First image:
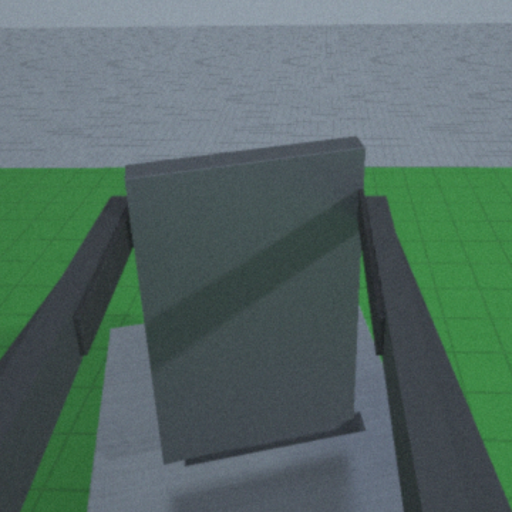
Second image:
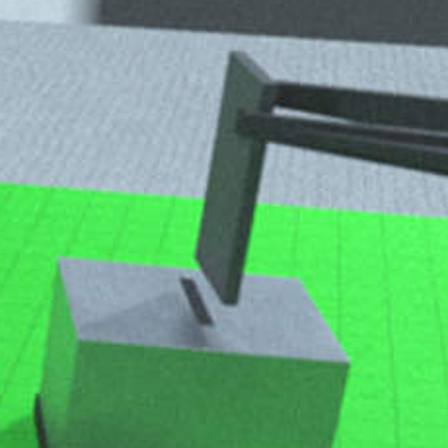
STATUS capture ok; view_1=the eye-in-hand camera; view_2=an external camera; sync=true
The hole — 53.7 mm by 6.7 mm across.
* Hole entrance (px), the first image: x=276, y=437
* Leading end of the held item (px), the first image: x=260, y=431
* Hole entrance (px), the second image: x=196, y=300
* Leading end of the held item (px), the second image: x=214, y=281
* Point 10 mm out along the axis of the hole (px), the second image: x=200, y=278
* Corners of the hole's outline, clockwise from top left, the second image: x=178, y=277, x=193, y=278, x=215, y=326, x=198, y=324
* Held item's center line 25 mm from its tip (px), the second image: x=225, y=223
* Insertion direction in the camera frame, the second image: [-0.11, 0.90, 0.41]
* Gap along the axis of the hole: 10.8 mm
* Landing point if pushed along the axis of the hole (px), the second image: x=210, y=306
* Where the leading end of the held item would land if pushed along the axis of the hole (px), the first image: x=261, y=457

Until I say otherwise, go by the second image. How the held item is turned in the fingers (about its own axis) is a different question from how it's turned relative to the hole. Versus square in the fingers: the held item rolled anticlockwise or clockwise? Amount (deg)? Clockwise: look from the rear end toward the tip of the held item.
15 degrees anticlockwise

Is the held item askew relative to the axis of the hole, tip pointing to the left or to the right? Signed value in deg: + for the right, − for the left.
0

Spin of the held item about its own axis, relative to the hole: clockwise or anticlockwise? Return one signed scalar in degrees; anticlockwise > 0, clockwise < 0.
3

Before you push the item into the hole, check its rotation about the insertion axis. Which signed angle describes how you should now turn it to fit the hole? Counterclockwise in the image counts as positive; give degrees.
-3°

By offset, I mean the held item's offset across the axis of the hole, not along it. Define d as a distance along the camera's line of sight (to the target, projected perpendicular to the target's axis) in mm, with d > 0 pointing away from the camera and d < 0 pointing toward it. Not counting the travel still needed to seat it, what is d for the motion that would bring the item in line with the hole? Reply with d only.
3.8

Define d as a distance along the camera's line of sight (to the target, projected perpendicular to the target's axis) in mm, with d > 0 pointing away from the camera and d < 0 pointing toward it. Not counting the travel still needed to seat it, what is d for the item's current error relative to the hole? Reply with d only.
-3.8

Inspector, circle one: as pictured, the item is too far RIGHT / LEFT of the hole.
Right

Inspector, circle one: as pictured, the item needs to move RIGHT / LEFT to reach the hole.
Left
